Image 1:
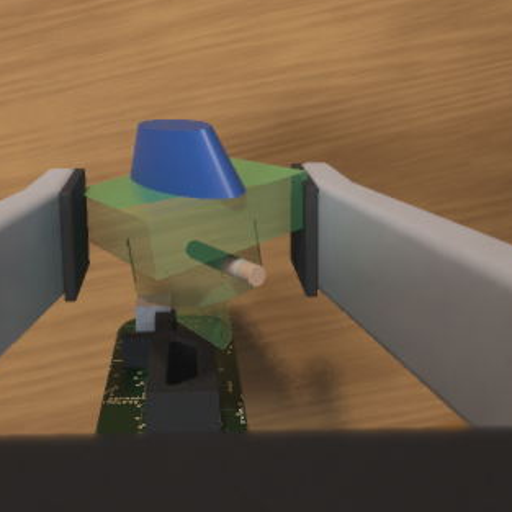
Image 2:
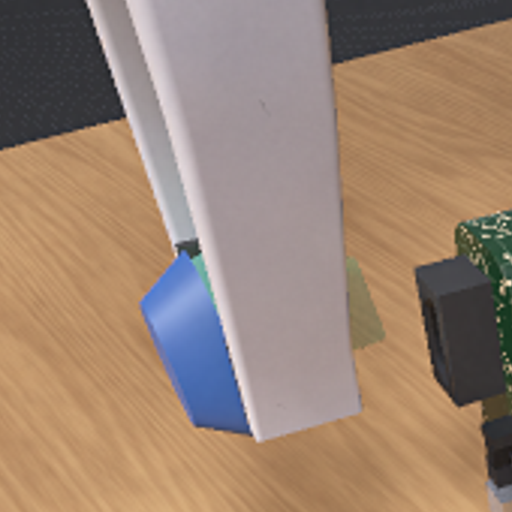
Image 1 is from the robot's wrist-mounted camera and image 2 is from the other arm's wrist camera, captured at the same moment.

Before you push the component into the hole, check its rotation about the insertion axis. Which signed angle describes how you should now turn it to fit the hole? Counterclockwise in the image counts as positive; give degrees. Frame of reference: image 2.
-29°

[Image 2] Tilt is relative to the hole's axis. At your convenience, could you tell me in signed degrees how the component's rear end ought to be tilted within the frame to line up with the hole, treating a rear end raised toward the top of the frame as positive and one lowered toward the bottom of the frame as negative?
+3°

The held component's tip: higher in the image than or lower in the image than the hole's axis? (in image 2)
higher

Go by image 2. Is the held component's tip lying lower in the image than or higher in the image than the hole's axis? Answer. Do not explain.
higher

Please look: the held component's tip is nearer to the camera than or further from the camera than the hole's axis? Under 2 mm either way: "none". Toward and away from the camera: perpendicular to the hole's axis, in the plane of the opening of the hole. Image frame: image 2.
none

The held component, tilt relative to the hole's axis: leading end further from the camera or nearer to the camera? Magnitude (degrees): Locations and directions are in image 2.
7° further

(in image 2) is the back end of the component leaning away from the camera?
no
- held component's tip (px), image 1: (207, 331)
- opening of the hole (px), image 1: (182, 358)
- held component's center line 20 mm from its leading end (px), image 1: (193, 245)
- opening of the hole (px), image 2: (435, 339)
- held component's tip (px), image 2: (368, 298)
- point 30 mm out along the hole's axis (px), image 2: (313, 375)
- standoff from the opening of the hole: 12.4 mm
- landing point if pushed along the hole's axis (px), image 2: (418, 284)
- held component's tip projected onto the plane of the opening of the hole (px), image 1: (208, 384)
